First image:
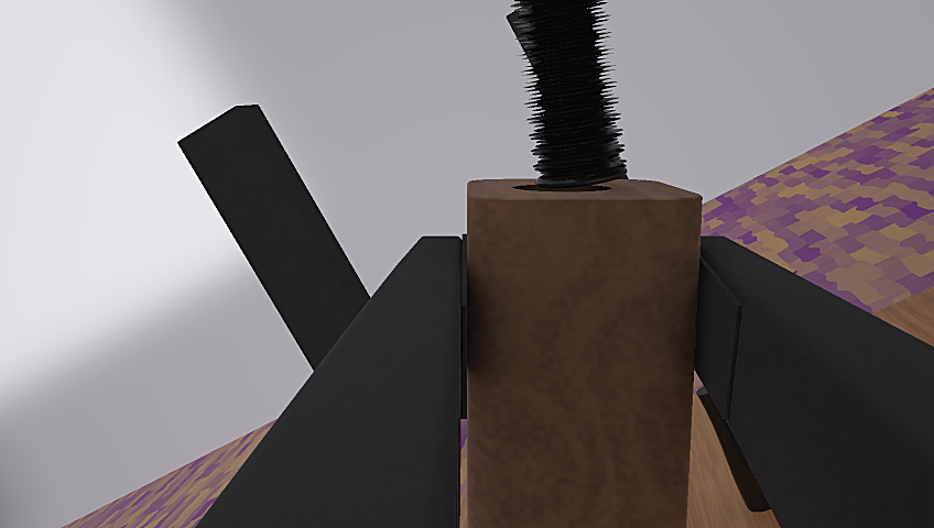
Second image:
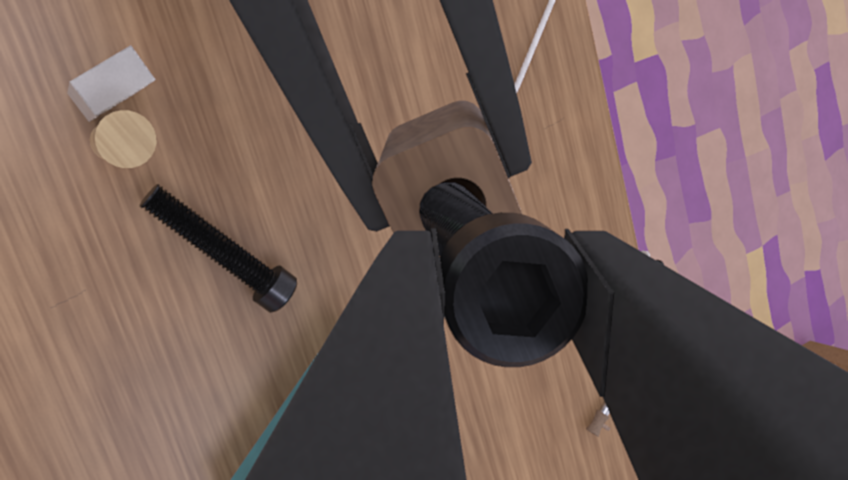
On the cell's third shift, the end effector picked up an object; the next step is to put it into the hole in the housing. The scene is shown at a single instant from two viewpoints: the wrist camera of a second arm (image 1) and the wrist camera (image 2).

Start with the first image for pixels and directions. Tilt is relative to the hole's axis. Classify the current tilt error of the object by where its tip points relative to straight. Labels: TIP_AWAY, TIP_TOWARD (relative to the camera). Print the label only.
TIP_AWAY
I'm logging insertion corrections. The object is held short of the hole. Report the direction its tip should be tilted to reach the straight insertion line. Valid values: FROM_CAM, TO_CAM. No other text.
TO_CAM
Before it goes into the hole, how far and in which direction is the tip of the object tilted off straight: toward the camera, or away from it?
4° away from the camera
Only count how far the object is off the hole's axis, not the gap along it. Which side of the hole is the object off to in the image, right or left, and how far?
Right, 3.3 mm
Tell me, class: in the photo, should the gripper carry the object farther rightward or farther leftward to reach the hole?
It should carry it farther leftward.
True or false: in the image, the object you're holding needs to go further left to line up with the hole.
True
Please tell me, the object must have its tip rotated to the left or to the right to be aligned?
To the left.
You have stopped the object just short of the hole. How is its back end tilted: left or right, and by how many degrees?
Left, 8°
